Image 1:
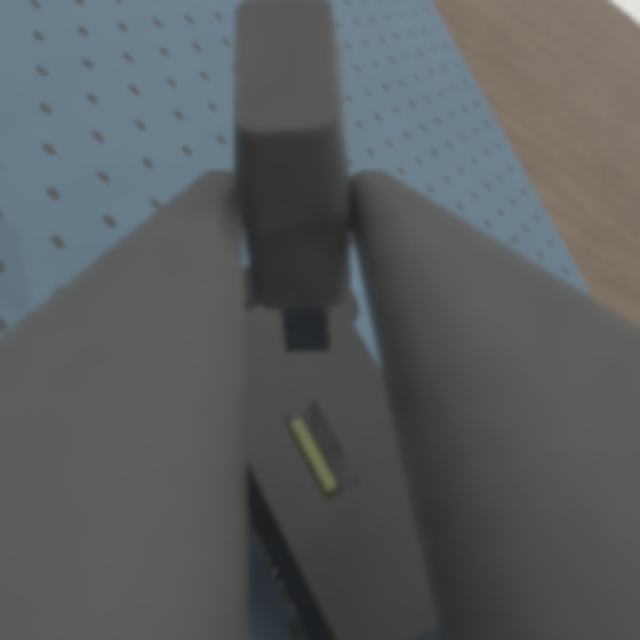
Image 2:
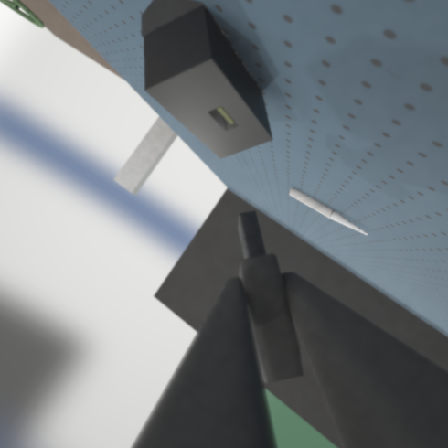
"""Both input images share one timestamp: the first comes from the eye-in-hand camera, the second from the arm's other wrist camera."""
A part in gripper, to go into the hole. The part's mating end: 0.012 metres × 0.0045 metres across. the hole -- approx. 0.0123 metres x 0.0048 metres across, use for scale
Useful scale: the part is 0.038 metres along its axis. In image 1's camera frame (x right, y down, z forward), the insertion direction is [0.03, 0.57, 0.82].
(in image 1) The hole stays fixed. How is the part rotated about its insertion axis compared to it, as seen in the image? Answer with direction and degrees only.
clockwise 25 degrees
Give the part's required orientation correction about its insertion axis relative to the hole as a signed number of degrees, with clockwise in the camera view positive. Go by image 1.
-25°
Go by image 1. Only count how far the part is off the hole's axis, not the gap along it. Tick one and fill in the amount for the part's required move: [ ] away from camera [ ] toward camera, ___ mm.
Toward camera, 3.0 mm
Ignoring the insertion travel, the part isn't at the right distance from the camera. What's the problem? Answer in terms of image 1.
It's too far from the camera.
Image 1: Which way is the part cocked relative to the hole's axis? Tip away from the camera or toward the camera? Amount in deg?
Toward, 1°
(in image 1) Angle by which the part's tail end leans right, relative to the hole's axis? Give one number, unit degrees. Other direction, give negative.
-4
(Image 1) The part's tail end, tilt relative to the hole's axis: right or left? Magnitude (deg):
Left, 4°
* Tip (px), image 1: [306, 300]
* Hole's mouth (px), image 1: [320, 447]
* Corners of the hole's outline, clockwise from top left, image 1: [280, 413], [314, 397], [361, 483], [326, 500]
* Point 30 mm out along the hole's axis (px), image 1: [328, 336]
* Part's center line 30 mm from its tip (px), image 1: [290, 121]
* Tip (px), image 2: [246, 219]
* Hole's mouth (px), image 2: [223, 119]
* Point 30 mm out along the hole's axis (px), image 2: [237, 209]
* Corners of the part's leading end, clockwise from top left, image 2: [238, 213], [255, 210], [253, 225], [237, 228]
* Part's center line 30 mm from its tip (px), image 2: [273, 339]
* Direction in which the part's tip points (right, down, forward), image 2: [-0.18, -0.86, 0.48]
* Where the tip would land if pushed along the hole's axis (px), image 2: [230, 124]
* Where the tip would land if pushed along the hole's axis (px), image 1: [301, 423]
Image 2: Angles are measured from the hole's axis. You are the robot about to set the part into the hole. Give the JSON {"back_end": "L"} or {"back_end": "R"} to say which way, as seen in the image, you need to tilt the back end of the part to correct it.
{"back_end": "L"}
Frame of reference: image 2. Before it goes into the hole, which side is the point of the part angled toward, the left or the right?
It's angled toward the left.
